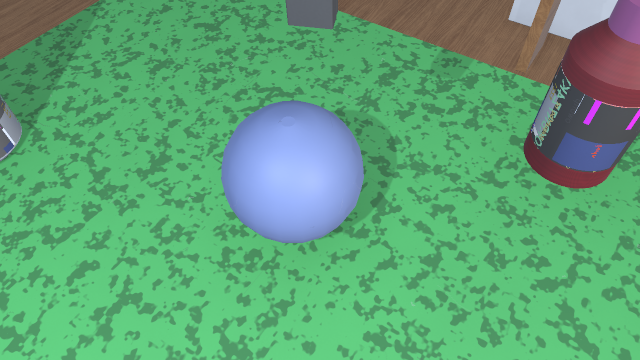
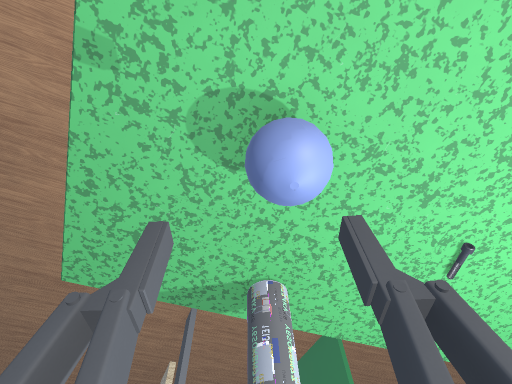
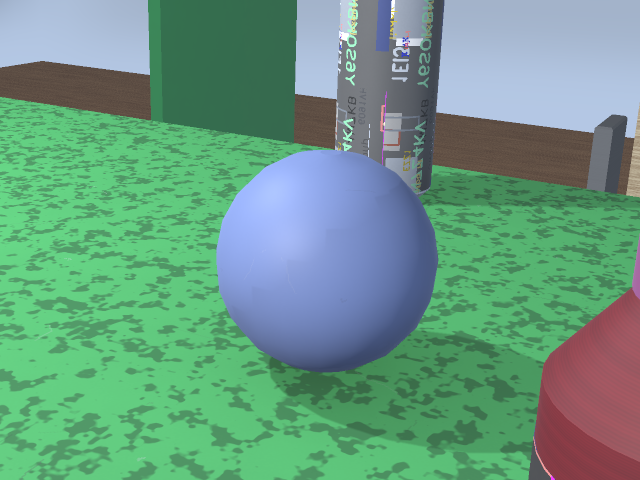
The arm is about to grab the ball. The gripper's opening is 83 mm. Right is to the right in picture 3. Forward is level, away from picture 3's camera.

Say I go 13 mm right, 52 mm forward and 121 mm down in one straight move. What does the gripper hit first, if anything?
The ball
